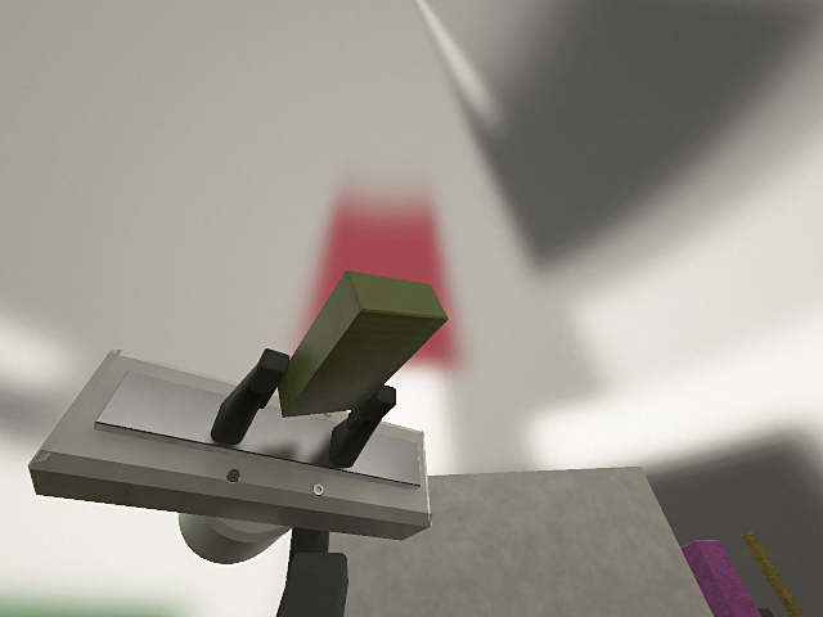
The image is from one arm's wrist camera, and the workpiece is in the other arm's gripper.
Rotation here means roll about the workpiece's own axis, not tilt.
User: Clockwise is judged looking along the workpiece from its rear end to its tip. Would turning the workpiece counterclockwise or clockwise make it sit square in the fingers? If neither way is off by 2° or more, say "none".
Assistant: Counterclockwise
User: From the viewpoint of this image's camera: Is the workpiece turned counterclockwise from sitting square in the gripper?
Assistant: Yes
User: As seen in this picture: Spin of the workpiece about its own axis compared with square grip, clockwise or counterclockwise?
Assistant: Counterclockwise
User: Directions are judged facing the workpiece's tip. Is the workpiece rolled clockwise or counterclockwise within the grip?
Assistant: Counterclockwise
